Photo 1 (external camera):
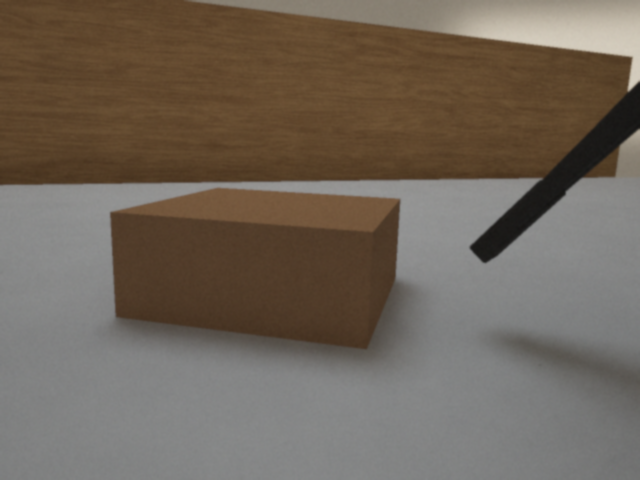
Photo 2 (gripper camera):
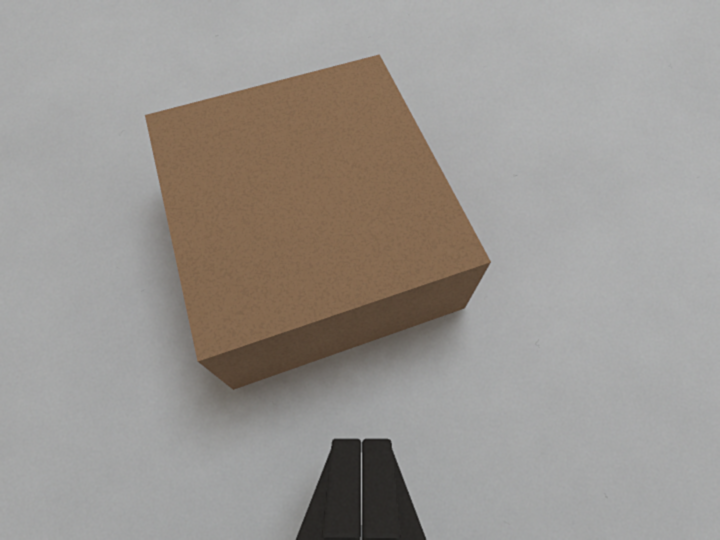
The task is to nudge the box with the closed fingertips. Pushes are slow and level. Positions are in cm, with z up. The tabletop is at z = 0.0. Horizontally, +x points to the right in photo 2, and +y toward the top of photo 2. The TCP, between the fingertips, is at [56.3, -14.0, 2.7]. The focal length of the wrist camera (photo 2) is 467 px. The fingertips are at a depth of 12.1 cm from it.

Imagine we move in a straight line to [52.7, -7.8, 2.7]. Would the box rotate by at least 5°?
Yes

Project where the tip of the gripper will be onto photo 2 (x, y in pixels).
[248, 241]

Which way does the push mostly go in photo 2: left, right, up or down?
up

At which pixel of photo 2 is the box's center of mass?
[309, 214]

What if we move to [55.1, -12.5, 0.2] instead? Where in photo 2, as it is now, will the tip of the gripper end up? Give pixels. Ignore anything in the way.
[322, 406]

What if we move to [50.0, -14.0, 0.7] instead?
[150, 455]

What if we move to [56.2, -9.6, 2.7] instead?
[358, 295]

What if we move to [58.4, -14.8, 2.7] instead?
[444, 483]
